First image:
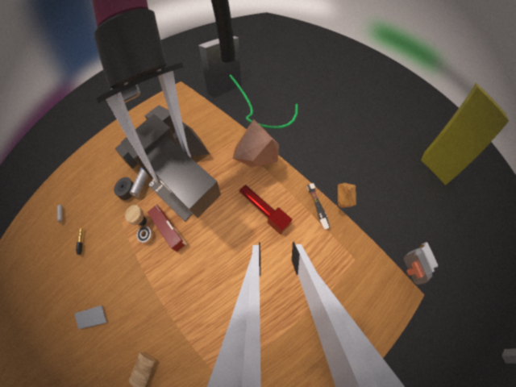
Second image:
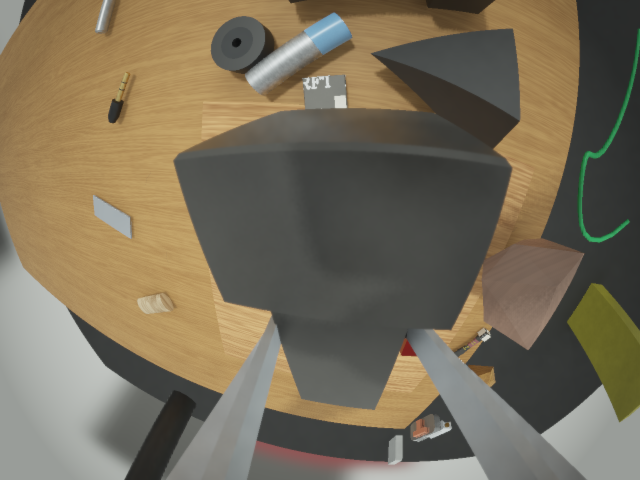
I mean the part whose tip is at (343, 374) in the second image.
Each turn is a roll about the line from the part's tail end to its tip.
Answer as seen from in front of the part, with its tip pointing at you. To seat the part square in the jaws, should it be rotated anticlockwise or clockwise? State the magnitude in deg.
13° clockwise
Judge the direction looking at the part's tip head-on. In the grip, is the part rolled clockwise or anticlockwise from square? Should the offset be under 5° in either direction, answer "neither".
anticlockwise
